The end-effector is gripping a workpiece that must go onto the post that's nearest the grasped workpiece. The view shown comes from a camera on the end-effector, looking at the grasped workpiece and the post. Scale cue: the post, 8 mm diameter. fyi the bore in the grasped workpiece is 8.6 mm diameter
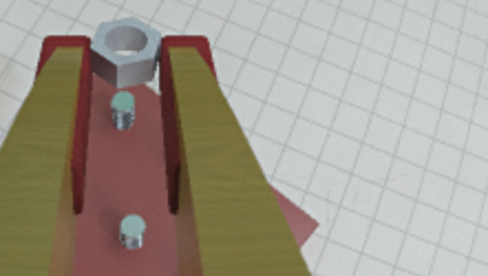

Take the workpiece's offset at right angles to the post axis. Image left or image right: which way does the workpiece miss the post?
Image left
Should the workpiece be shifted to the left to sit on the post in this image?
No
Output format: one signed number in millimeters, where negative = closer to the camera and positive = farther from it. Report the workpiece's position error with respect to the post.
10.2
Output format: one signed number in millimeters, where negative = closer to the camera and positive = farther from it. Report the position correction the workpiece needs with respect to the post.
-10.2
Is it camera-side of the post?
No.
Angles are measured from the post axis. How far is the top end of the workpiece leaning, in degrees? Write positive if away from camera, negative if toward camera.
+17°
